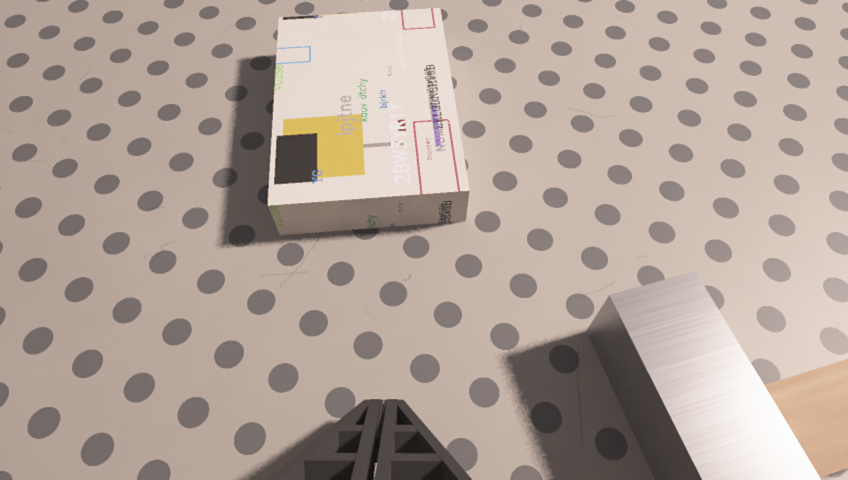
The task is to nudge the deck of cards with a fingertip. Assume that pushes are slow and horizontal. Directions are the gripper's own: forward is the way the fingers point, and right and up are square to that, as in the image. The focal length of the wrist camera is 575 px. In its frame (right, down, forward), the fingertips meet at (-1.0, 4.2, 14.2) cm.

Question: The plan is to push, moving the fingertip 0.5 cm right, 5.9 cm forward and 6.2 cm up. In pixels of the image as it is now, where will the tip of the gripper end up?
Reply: (409, 143)

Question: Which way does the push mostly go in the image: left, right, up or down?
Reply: up

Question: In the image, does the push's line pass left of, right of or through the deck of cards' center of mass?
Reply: Right of it

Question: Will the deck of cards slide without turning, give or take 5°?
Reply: No.
